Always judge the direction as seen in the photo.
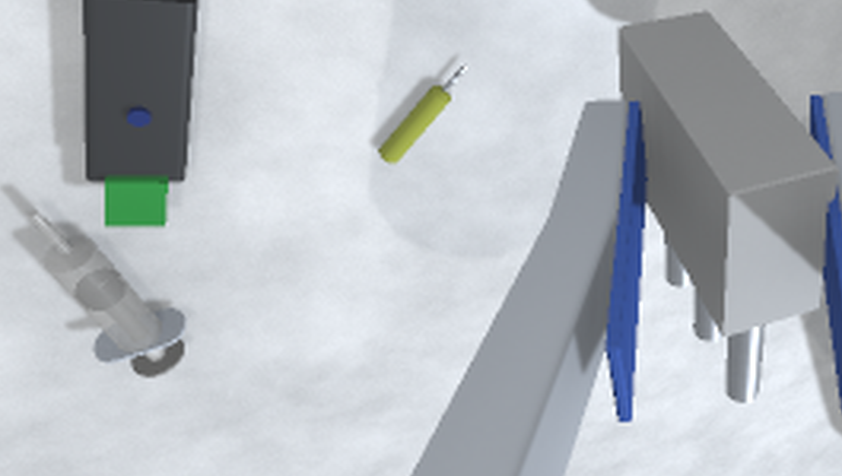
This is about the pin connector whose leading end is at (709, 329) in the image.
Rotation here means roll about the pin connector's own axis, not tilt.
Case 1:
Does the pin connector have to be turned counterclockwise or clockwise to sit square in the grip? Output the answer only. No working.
clockwise
